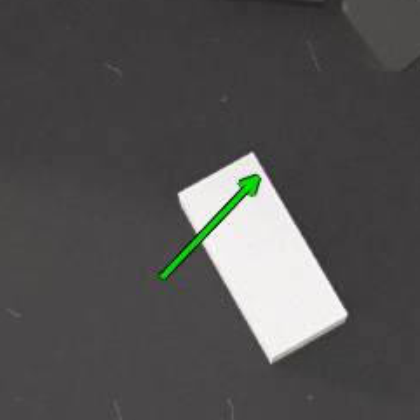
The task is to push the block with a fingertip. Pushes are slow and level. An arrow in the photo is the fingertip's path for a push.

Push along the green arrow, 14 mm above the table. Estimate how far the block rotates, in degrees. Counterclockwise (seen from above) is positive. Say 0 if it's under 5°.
-42
